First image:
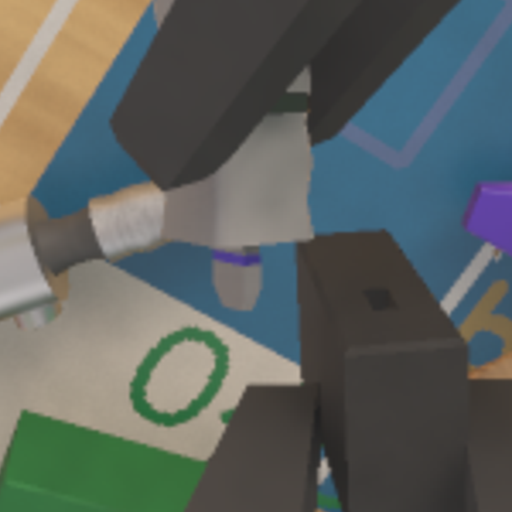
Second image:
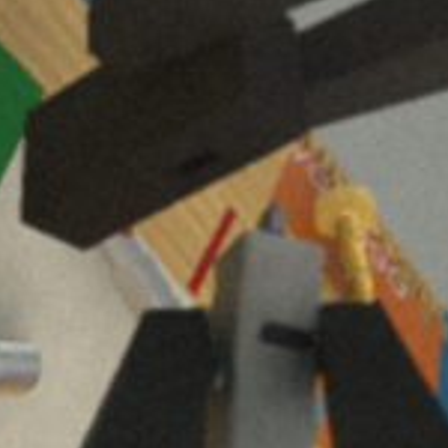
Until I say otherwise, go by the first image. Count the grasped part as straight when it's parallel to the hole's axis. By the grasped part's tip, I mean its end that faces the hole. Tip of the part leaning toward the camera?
Yes
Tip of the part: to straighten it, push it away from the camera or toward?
Away
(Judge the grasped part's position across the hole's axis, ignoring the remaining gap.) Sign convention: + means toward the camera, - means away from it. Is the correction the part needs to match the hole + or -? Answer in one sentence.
The correction is -.
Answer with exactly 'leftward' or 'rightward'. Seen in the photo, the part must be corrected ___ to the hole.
rightward
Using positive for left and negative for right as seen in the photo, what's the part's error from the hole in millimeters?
+12.2 mm
